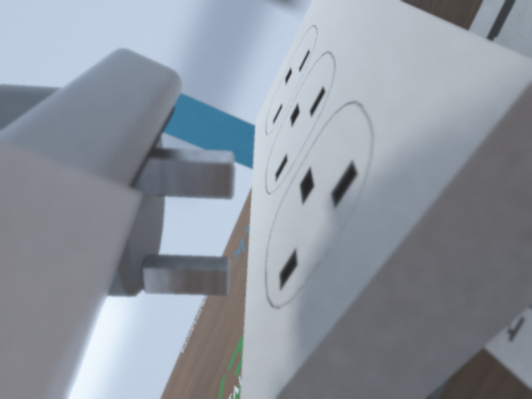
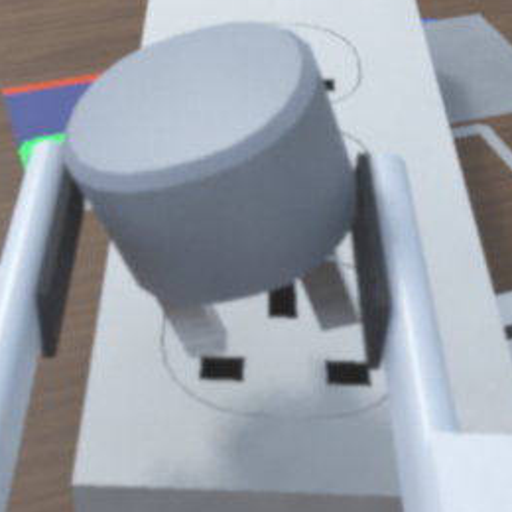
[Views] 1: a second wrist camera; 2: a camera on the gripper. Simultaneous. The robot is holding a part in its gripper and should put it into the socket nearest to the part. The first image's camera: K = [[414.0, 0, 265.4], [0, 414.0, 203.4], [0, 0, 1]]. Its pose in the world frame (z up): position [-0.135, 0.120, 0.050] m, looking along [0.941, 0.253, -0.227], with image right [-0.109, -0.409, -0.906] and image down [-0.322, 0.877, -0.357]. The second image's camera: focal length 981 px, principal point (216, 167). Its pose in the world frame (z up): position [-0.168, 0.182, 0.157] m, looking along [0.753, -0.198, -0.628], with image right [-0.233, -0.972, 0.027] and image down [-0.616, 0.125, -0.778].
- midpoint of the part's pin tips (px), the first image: (233, 200)
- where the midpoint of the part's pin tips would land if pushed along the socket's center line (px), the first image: (304, 228)
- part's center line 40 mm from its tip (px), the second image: (190, 109)
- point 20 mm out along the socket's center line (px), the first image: (221, 167)
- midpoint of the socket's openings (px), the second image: (283, 329)
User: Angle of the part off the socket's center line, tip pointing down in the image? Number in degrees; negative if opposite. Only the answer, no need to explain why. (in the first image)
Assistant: -19
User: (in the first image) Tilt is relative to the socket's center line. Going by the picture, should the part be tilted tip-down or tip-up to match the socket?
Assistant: tip-down
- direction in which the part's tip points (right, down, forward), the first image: [1.00, 0.04, 0.06]
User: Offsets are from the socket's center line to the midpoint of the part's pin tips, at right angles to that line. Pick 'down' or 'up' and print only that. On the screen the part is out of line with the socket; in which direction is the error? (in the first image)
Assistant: down
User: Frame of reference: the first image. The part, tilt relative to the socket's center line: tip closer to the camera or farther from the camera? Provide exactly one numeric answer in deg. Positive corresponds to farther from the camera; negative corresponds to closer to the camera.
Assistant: -9
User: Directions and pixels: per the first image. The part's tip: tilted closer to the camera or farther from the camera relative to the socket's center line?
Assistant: closer
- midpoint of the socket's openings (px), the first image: (309, 203)
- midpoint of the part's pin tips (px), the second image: (272, 289)
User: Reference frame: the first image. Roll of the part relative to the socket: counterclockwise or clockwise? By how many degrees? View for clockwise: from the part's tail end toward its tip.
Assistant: 0°
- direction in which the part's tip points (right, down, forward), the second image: [0.33, 0.72, 0.61]
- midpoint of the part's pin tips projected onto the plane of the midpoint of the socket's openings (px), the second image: (267, 351)
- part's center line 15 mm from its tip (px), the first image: (155, 197)
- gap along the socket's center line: 16 mm
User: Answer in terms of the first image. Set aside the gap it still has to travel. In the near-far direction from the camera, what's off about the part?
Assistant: It's too near the camera.
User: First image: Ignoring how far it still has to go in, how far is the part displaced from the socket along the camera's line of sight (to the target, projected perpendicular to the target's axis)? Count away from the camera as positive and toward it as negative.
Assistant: -3 mm
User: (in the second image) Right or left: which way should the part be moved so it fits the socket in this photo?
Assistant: right
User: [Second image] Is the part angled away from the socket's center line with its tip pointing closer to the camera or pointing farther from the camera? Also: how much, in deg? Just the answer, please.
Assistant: farther, 4°
